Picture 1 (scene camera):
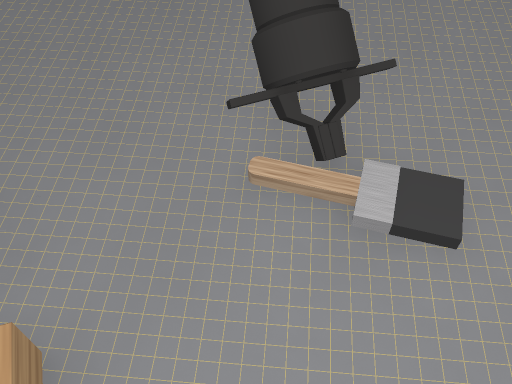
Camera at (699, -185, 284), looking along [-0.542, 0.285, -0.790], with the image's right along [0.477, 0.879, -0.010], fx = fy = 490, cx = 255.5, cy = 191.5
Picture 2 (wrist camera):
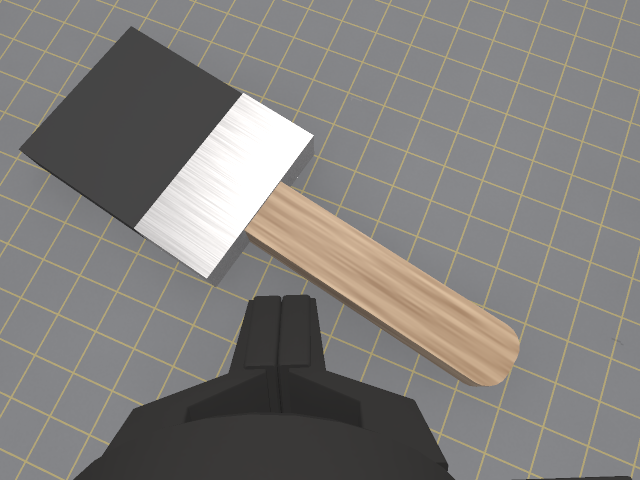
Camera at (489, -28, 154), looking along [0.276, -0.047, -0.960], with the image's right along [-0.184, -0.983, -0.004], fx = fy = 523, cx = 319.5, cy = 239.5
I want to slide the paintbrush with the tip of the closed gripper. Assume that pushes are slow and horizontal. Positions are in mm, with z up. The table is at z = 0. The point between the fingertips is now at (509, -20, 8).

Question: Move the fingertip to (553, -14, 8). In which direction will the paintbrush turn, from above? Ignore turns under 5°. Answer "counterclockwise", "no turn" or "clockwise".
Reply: no turn

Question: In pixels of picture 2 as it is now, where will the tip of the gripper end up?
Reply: (236, 182)

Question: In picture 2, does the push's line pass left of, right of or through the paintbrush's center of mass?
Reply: Through it
